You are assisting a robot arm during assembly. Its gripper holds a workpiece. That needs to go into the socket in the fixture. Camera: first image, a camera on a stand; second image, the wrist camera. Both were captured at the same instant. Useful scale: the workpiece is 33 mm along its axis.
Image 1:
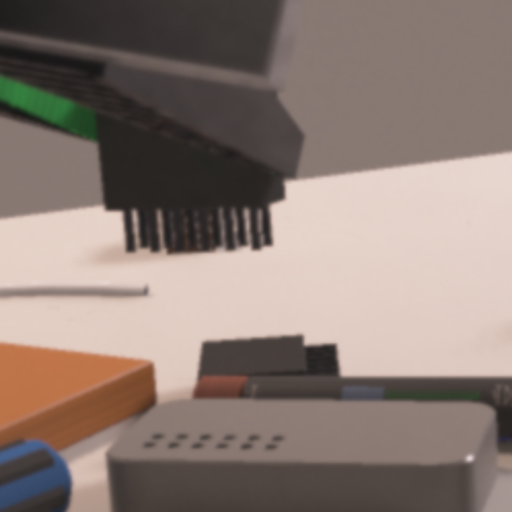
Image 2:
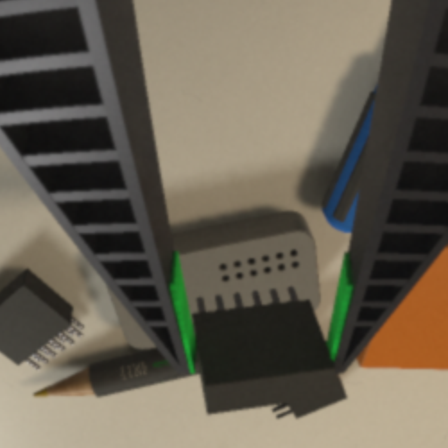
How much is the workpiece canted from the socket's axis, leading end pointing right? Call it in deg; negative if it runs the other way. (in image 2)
-2
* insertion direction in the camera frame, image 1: [0.03, 0.97, 0.25]
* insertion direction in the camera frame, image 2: [-0.16, -0.67, 0.72]
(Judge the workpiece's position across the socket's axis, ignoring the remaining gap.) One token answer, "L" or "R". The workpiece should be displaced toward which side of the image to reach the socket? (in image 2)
R
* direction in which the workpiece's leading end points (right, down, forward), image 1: [0.06, 0.98, 0.17]
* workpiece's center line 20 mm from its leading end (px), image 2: [259, 352]
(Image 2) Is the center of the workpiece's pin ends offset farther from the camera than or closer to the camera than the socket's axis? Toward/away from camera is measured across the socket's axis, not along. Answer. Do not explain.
closer
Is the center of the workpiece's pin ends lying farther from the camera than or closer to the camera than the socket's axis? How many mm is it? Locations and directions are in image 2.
22 mm closer
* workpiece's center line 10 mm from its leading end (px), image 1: [194, 195]
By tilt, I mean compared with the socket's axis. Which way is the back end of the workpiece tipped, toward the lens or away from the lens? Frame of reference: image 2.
Away from the lens
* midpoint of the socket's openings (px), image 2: [259, 265]
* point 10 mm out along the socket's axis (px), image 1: [209, 394]
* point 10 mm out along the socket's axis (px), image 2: [263, 282]
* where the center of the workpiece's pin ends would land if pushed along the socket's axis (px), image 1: [217, 479]
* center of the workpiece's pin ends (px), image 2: [245, 300]
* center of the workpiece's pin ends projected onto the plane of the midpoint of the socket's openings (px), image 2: [228, 219]
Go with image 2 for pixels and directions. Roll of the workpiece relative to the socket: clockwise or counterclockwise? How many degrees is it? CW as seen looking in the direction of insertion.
8° clockwise
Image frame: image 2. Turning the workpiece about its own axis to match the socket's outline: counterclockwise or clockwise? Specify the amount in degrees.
8° counterclockwise
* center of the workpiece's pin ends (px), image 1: [199, 249]
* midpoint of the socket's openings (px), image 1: [213, 441]
